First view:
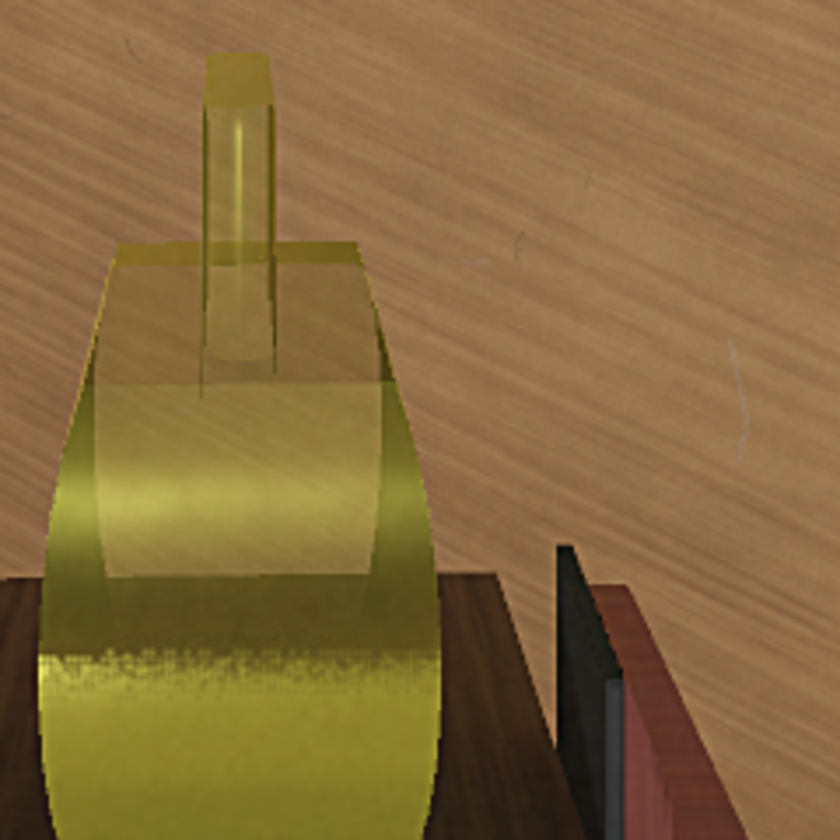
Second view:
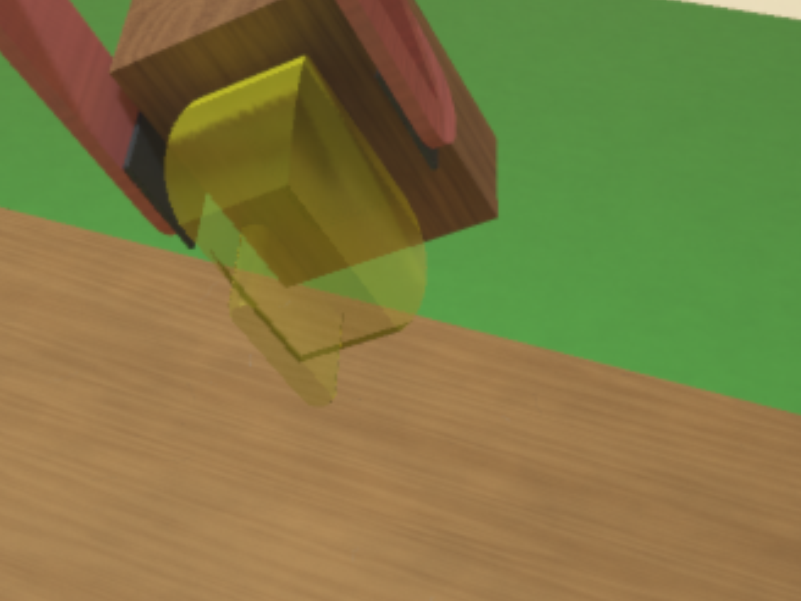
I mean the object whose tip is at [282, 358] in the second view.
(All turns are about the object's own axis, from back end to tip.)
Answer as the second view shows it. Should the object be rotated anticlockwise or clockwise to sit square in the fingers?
Clockwise
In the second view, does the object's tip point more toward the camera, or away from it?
Toward
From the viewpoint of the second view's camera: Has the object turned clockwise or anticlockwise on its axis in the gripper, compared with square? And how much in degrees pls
Anticlockwise, 2°
